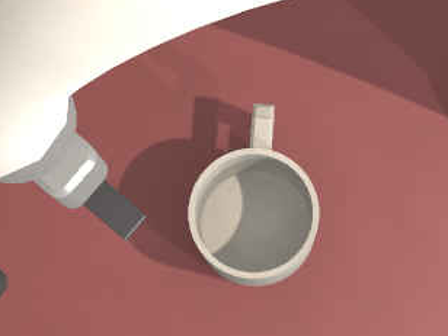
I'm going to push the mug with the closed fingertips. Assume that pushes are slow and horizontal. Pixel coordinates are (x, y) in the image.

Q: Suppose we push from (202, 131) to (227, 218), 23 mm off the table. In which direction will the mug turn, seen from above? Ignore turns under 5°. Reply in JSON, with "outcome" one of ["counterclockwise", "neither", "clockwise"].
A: {"outcome": "counterclockwise"}
